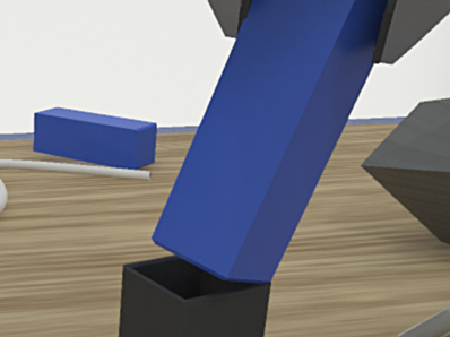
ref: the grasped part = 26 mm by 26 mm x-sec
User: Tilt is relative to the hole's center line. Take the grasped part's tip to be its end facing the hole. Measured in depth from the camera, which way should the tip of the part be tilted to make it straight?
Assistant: Away from the camera

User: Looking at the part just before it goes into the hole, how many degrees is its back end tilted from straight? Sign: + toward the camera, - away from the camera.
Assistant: -10°

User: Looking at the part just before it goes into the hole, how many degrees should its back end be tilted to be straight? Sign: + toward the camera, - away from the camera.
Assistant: +10°

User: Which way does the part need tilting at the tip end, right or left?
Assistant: Right

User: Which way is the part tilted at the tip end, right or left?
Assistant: Left

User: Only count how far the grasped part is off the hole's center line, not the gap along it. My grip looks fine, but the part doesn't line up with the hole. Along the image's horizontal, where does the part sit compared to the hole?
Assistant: To the right of it.

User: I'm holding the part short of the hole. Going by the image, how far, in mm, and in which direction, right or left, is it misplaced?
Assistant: 3.7 mm, right

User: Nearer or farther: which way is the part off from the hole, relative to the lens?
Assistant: Nearer

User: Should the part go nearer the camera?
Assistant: No
